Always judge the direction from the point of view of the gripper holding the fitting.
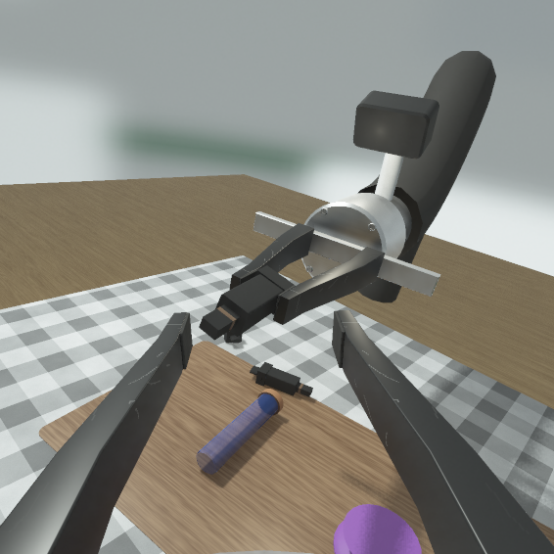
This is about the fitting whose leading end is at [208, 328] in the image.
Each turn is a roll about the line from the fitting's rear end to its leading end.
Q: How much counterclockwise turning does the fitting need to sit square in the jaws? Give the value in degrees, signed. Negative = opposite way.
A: -13.8
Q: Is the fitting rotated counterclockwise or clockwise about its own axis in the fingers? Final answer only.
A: Counterclockwise
